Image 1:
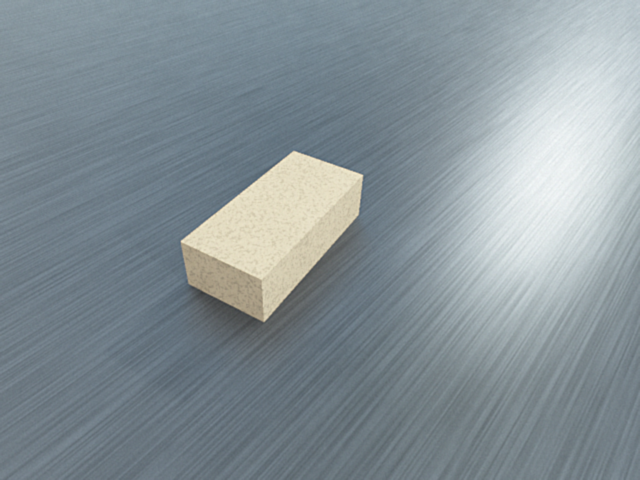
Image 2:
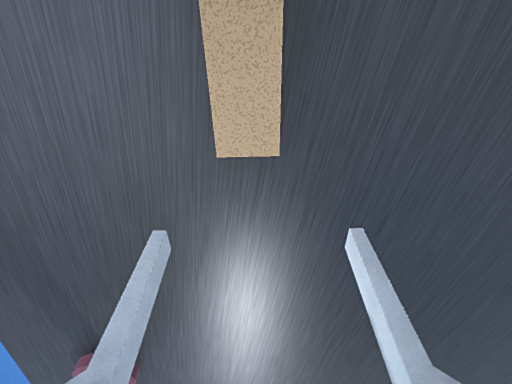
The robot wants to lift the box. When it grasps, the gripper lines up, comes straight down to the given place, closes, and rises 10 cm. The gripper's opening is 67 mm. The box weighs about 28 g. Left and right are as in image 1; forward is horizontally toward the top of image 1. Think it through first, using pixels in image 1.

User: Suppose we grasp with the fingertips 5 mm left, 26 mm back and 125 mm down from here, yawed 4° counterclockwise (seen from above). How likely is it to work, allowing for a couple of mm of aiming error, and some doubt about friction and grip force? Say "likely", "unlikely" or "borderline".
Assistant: Open fingertips: [233, 219] and [345, 260]
Their height above the table: 5 mm
Way in: clear.
The fingers overlap it by 22 mm from their tips.
Width at the pads: 44 mm
Once gripped, the pads press on it head-on.
Weight: about 28 g
Center of mass: [280, 226], 2 mm horizontally from the middle of where it's gripped
The pads can hold that.
Answer: likely
